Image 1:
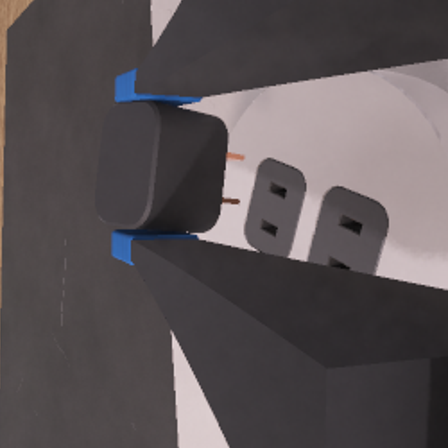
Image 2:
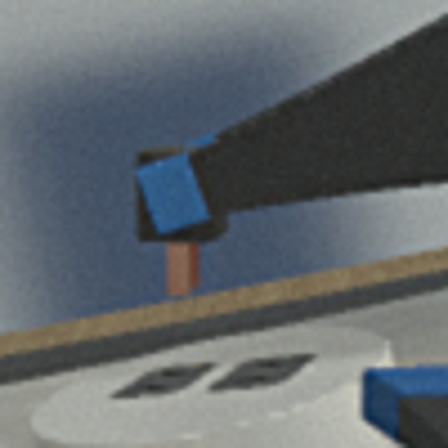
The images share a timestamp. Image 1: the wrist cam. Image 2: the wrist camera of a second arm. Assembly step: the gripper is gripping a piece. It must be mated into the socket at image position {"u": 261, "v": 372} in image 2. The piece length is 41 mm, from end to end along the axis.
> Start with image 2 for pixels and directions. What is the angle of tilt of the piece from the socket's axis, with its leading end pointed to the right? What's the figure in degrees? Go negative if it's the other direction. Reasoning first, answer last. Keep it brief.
Leading end at (183, 292)
30 mm back along its center line: (183, 187)
If it were straight, that would be at (161, 190)
The difference has a component of 21.8 px to the right
At about 3.51 px/mm, that's 21.8 / 3.51 = 6.2 mm
Its tail end leans asin(6.2 / 30) = 12° that way, so its leading end points to the left
So: -12
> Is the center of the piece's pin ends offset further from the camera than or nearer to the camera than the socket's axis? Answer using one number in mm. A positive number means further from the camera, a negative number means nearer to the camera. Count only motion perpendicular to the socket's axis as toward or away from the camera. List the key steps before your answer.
Image 2: leading end at (183, 292), socket at (261, 372)
Image 1: leading end at (234, 179), socket at (343, 245)
Let g be the gap along the axis, d the offset away from image 2's camera, and s the offset to the right in image 2
s ≈ -16.5 mm
In image 2 it looks 27.0 mm out along the axis: 0.97 g + 0.24 d + 0.01 s = 27.0
In image 1 it looks -19.0 mm across the axis (down is positive): -0.99 d - 0.11 s = -19.0
Solving: g = 22.8 mm, d = 21.0 mm
So: +21.0
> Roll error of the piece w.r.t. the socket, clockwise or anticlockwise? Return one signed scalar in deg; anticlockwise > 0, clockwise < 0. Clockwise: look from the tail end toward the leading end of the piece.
+15
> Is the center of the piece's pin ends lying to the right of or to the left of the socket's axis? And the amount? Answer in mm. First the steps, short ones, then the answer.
Leading end at (183, 292), socket at (261, 372)
Gap along the axis ≈ 22.7 mm
Pushed straight in, it lands at (200, 367)
Its miss has a component of 58.5 px to the left
Scale that way ≈ 3.54 px/mm
Offset = 58.5 / 3.54 = 16.5 mm
So: Left, 16.5 mm
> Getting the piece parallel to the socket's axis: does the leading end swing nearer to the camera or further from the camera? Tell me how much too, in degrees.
Further, 1°
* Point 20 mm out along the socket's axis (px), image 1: (288, 245)
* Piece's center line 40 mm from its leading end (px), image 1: (127, 163)
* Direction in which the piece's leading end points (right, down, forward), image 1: [0.78, 0.10, 0.62]
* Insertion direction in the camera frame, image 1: [0.89, 0.05, 0.45]
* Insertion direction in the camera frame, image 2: [0.19, 0.98, 0.10]
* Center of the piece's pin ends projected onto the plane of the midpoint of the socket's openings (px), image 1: (294, 183)
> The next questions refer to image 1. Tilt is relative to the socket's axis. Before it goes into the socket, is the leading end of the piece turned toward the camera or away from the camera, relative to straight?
away
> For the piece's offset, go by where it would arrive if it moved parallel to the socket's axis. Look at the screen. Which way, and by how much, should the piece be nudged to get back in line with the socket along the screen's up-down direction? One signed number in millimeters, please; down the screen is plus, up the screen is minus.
+17.6 mm
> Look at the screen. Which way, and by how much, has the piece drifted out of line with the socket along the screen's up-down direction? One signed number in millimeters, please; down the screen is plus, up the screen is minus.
-17.6 mm
